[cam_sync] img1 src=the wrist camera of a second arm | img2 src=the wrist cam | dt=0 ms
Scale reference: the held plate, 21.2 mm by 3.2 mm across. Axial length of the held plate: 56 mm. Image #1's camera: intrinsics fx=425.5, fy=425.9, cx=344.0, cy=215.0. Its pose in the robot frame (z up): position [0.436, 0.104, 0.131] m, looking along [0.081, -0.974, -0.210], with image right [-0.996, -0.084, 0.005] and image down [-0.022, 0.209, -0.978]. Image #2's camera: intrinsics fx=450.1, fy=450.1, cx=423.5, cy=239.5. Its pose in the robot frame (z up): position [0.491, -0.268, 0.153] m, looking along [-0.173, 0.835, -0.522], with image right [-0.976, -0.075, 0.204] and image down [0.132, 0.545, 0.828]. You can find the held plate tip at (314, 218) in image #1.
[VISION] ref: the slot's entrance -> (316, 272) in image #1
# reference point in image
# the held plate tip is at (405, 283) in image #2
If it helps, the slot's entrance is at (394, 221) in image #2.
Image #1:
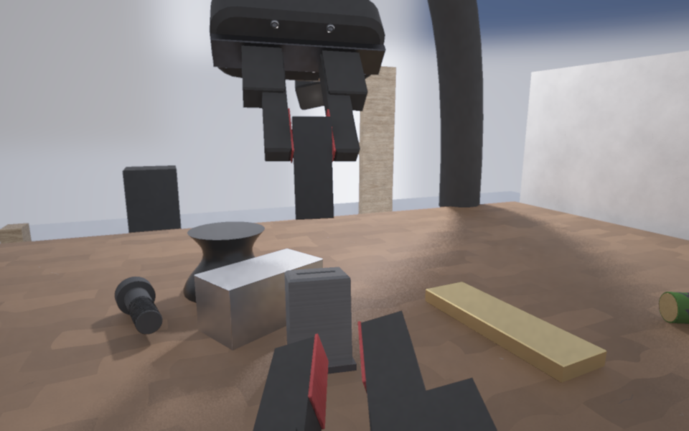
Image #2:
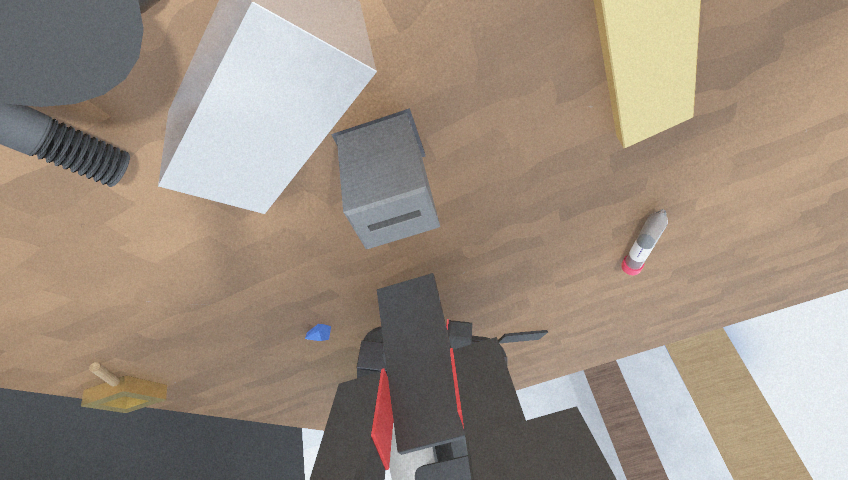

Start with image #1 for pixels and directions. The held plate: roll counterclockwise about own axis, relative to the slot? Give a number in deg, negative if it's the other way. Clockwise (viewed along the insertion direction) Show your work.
Across its tip, its midline runs from (295, 219) to (333, 218)
Matched to the slot, that would run from (295, 219) to (333, 218)
So it's rolled about 0°
=> 0
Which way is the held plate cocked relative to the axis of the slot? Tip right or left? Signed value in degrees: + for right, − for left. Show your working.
Tip at (314, 218)
50 mm back along its center line: (311, 127)
If it were straight, that would be at (312, 127)
The difference has a component of 0.3 px left
At about 1.85 px/mm, that's 0.3 / 1.85 = 0.2 mm
Its rear end leans asin(0.2 / 50) = 0° that way
=> 0
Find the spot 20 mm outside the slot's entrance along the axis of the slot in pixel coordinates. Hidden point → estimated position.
(315, 237)
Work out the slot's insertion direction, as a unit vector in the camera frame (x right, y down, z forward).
[0.02, 1.00, 0.09]
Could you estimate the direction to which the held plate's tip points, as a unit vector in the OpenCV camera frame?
[0.03, 1.00, 0.09]
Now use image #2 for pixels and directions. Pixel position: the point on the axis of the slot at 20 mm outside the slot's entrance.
(401, 260)
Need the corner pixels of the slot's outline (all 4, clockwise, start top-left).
(367, 226), (419, 210), (421, 216), (370, 232)
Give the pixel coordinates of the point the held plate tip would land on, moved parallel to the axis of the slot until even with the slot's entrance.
(394, 221)
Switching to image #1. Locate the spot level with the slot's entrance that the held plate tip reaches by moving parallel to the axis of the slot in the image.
(316, 272)
